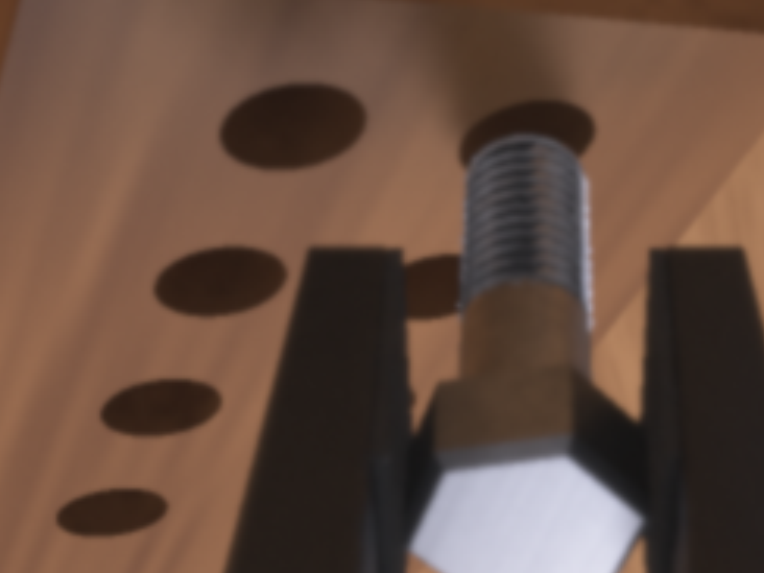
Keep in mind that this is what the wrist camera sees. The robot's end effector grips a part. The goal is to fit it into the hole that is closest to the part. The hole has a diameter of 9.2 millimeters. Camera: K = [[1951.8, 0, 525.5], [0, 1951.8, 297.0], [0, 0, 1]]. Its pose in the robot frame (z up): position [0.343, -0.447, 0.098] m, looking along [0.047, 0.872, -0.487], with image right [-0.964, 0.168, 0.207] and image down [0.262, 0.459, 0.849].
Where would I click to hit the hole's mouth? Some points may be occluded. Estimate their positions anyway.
(527, 142)

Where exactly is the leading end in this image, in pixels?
(525, 179)

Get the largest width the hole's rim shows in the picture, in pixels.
140

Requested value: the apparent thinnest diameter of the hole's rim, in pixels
78

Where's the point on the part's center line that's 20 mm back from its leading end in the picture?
(525, 397)

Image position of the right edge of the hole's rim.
(595, 125)

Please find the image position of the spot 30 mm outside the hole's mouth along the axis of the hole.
(634, 561)

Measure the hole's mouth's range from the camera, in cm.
12.8 cm

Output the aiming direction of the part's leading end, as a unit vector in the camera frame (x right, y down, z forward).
[0.00, -0.67, 0.75]

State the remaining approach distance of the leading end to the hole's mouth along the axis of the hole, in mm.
3 mm

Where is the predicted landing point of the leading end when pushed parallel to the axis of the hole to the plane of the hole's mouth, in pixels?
(516, 143)

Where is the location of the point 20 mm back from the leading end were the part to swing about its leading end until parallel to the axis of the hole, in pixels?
(594, 454)

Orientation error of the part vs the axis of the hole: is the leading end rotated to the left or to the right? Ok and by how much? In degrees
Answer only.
9° right

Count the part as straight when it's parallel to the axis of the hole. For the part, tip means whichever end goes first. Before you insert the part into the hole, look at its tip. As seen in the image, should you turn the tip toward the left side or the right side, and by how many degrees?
The left side, 9 degrees

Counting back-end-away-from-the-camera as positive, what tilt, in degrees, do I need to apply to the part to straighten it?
20 degrees

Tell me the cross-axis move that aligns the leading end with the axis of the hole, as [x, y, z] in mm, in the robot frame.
[-0.7, 0.2, 0.0]

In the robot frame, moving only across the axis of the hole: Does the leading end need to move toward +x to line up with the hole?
no

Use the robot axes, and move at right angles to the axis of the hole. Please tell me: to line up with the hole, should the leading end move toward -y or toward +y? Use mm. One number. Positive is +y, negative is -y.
0

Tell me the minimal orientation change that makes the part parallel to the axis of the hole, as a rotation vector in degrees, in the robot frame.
[-20, -8, 0]

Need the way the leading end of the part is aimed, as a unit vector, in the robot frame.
[-0.14, 0.35, -0.93]
